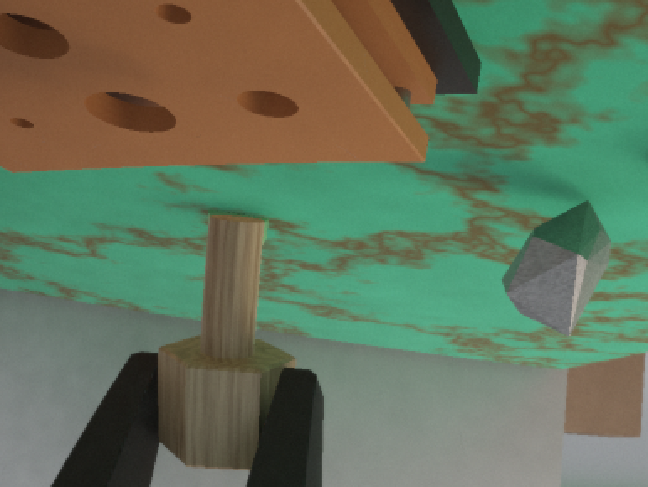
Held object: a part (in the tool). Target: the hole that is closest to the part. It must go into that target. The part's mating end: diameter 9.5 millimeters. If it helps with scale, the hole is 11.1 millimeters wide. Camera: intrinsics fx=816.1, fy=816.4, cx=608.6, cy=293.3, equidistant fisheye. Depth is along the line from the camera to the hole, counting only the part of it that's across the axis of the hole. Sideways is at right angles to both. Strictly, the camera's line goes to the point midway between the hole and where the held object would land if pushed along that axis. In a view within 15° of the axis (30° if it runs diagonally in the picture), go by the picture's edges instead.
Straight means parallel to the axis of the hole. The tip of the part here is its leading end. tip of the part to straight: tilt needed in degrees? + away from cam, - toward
+20°
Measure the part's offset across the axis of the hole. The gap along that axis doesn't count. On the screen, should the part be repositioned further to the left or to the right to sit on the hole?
It should be repositioned further to the right.
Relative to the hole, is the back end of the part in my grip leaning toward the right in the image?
Yes
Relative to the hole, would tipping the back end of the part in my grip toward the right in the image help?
No
